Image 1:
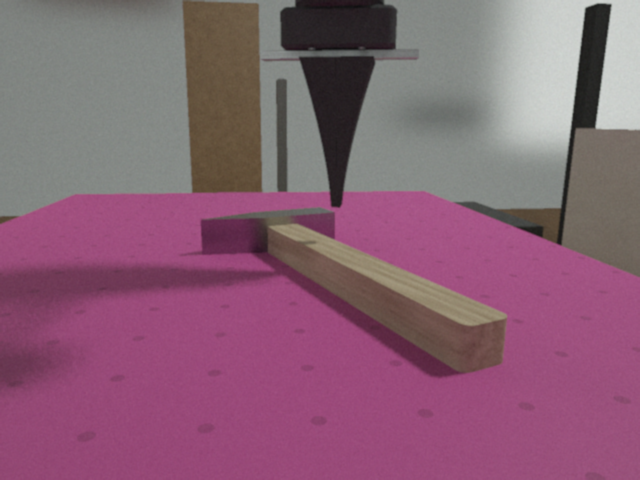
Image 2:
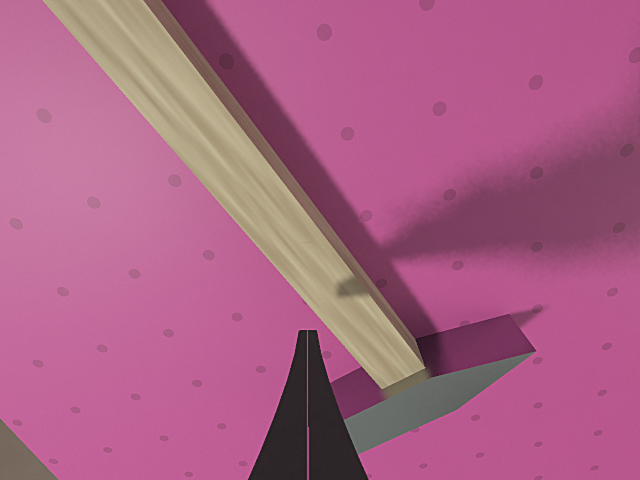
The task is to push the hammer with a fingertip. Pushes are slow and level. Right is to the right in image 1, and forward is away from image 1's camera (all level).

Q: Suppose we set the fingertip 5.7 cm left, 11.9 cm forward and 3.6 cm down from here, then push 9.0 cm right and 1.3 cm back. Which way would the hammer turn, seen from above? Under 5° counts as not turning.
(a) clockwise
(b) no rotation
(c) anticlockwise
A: a
